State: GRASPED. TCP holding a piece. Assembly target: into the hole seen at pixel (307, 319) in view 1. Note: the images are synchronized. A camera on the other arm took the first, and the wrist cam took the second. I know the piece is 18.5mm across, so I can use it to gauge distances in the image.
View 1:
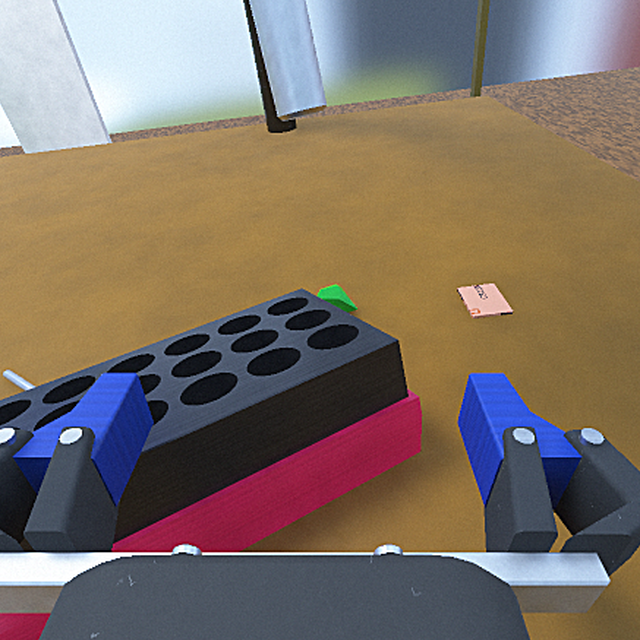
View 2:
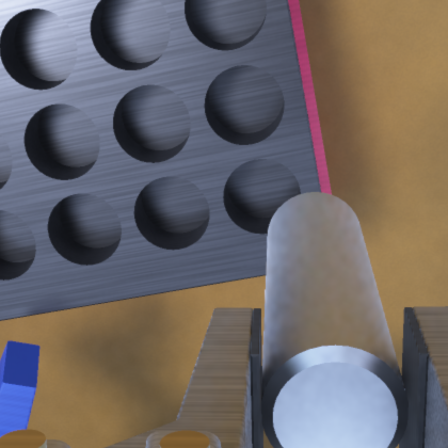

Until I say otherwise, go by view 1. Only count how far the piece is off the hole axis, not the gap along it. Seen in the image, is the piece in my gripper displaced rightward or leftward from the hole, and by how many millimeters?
Rightward, 18 mm
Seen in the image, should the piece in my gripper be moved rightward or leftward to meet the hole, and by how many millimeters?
Leftward, 18 mm
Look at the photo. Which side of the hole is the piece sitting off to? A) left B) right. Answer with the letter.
B
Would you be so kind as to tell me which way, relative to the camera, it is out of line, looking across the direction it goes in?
Toward the camera
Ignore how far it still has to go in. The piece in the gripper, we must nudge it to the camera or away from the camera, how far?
Away from the camera, 9 mm.
